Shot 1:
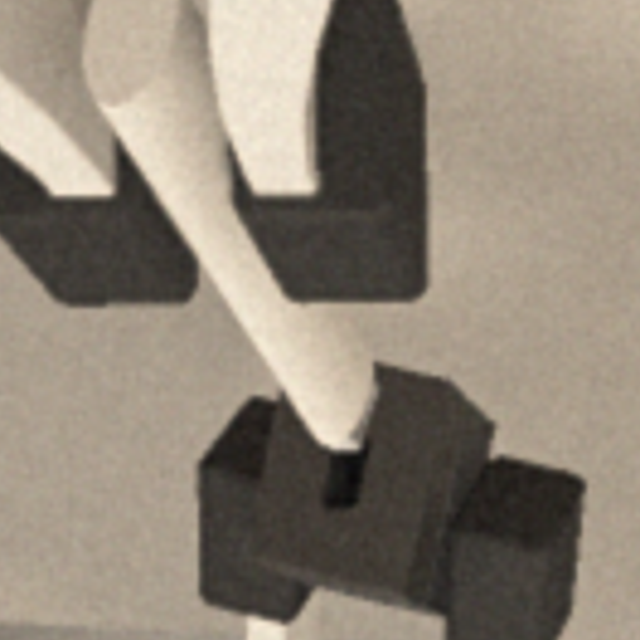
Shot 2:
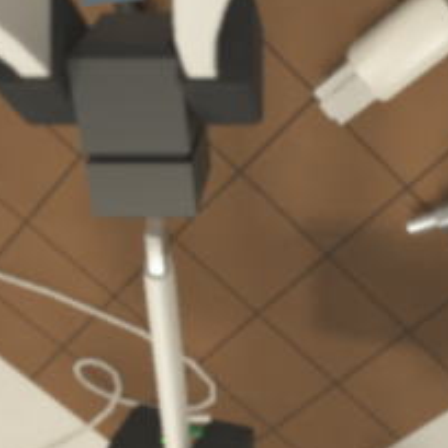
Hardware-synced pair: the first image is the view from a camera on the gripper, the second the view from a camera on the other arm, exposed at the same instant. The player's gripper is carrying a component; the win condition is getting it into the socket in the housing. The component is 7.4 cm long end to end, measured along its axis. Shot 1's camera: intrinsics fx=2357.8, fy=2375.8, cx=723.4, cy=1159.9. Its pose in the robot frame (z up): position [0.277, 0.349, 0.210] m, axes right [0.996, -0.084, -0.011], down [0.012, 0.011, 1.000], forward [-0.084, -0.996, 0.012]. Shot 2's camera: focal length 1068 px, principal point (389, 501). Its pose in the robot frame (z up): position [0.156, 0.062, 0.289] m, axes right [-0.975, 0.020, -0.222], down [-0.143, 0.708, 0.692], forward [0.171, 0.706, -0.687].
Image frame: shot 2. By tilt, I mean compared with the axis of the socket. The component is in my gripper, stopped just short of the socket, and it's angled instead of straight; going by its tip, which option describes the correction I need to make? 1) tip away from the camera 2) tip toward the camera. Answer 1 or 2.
1

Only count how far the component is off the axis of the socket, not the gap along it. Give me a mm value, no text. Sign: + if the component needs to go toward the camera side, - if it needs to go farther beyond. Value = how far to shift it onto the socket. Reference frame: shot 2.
4.1

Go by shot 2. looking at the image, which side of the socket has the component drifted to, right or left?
left

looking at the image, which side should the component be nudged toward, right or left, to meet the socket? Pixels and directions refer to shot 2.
right

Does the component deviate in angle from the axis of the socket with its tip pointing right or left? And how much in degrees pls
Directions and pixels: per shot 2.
right, 1°

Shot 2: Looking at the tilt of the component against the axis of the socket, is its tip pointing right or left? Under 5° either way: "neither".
neither
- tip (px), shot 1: (355, 415)
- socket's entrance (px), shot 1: (346, 469)
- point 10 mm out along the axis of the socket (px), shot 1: (317, 450)
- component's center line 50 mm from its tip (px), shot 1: (226, 191)
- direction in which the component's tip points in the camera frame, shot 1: [0.01, -0.03, 1.00]
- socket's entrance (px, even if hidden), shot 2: (155, 193)
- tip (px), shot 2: (154, 226)
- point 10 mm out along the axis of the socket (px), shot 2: (164, 253)
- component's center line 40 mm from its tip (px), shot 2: (175, 416)
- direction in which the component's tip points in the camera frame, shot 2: [0.06, -0.71, -0.71]
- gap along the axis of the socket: 0.71 cm
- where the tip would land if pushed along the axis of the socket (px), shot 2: (148, 183)
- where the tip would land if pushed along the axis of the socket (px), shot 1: (374, 430)

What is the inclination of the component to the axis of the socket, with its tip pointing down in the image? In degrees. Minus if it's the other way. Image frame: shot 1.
6

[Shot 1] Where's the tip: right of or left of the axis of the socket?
right

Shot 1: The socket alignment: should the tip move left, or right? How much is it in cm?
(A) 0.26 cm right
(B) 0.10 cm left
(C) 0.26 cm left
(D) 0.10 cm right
C

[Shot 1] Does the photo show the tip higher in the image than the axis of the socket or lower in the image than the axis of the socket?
higher
